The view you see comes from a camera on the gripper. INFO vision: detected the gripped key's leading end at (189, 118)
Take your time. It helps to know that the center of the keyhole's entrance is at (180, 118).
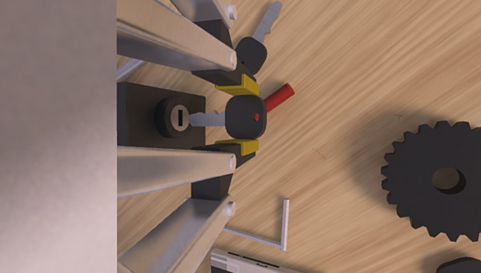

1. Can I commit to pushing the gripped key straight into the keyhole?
Yes. It's lined up and straight, so guide it straight in.
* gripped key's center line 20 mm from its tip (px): (219, 117)
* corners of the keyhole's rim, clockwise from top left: (178, 109), (182, 109), (182, 126), (178, 126)
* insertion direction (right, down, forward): [-0.88, -0.02, 0.48]
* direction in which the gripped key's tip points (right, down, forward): [-0.88, -0.02, 0.48]
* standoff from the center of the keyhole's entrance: 0.71 cm
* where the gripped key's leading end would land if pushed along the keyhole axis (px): (180, 118)
